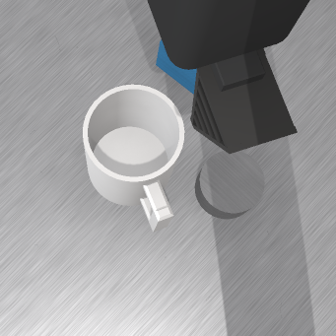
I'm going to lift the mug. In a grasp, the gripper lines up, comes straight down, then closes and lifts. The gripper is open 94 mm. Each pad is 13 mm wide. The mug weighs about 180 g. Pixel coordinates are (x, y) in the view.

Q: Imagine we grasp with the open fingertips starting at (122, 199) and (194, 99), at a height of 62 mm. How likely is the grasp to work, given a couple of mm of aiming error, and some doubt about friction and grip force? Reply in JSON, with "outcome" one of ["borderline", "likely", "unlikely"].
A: {"outcome": "borderline"}
